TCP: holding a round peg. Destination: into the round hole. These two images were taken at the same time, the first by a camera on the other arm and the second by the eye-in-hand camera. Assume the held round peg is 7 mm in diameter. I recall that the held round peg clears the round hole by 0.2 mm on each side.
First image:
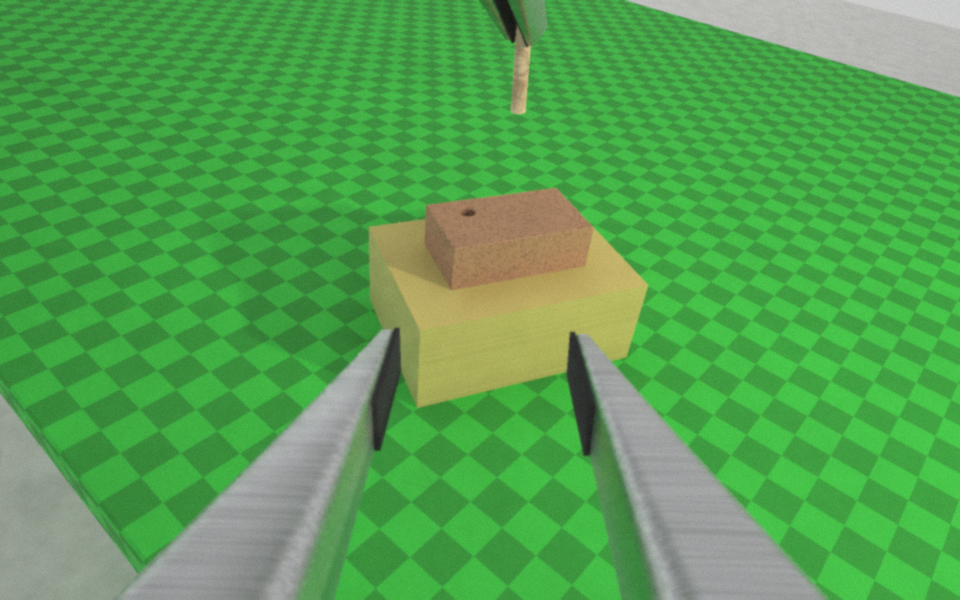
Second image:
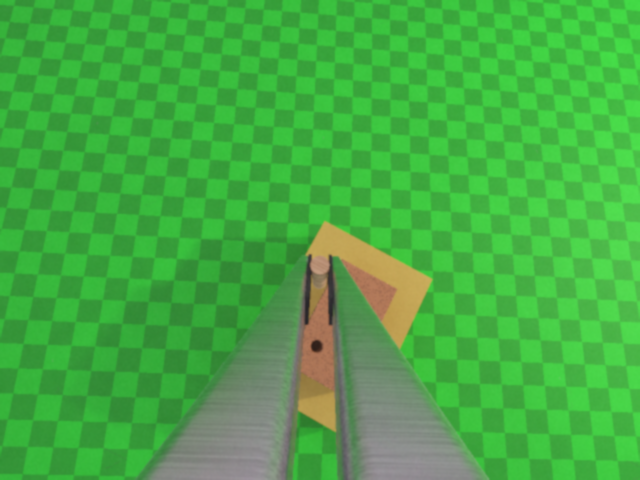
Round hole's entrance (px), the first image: (467, 211)
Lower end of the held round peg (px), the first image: (517, 111)
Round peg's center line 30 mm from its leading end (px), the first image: (522, 46)
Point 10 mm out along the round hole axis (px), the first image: (469, 193)
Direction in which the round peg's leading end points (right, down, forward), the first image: [-0.04, 0.81, 0.59]
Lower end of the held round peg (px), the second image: (319, 281)
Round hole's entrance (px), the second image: (316, 346)
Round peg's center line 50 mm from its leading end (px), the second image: (319, 267)
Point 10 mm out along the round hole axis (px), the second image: (317, 347)
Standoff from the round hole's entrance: 41.3 mm
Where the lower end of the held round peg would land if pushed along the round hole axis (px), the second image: (315, 289)
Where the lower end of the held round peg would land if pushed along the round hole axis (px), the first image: (508, 187)

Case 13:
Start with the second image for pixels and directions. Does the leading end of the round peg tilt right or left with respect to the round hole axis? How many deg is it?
Right, 4 deg

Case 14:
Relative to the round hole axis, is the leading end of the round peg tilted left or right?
Right

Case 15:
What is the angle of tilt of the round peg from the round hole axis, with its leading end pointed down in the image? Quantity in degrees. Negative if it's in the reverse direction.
0

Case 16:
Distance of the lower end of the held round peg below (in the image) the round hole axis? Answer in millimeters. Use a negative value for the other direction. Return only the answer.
-34.0
